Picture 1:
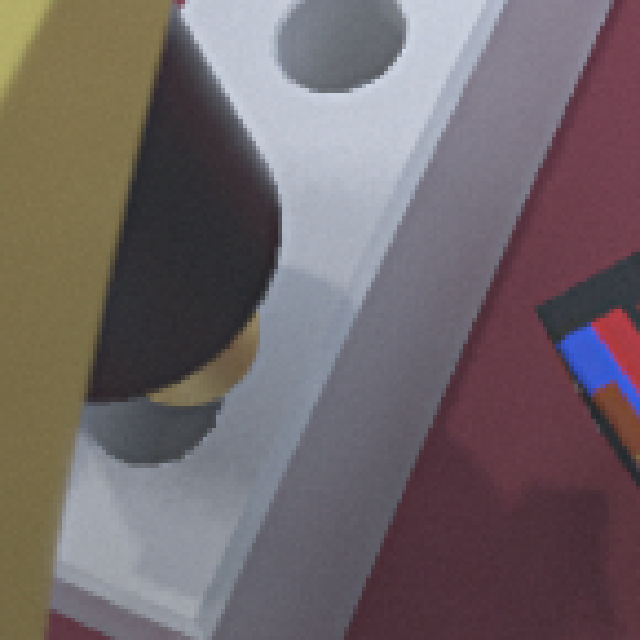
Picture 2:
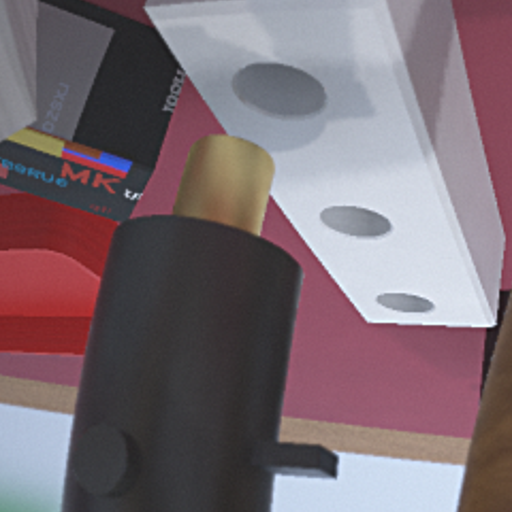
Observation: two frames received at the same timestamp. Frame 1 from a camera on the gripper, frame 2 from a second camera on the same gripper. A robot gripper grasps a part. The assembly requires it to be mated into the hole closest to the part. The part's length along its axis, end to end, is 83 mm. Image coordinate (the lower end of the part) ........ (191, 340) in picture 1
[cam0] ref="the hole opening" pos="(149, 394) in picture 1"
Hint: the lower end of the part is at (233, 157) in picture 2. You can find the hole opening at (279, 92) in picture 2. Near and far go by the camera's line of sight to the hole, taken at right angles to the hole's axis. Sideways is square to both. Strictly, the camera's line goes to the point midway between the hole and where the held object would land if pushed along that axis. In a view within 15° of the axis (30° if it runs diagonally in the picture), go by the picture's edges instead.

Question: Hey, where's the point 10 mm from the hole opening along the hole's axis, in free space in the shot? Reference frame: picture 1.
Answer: (107, 346)
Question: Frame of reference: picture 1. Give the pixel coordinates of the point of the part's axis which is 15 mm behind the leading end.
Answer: (126, 257)
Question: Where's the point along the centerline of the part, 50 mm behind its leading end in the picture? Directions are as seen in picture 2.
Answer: (169, 478)
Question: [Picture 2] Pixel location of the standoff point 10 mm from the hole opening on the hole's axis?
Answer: (263, 147)
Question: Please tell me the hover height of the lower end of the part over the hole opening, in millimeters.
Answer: 9.2 mm
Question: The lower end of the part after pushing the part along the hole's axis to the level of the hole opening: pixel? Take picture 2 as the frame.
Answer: (247, 107)
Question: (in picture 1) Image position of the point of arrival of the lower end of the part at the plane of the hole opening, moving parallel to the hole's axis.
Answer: (227, 384)
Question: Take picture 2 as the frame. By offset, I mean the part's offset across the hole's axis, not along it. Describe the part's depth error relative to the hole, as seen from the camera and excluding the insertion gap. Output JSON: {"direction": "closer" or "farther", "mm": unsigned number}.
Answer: {"direction": "farther", "mm": 7.1}
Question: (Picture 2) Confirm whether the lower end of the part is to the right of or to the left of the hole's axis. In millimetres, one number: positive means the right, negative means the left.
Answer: -4.4
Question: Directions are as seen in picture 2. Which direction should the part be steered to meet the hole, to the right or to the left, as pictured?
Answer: It should be steered to the right.
